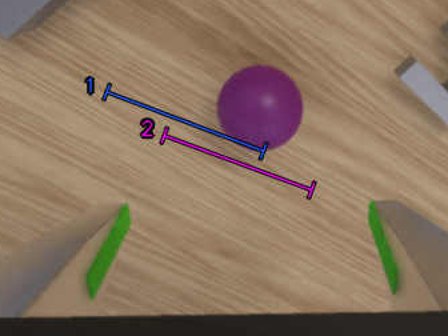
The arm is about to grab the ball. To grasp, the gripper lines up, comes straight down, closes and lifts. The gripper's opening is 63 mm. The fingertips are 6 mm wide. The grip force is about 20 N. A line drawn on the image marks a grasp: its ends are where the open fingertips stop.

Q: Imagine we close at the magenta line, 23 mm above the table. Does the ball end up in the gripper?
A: No.
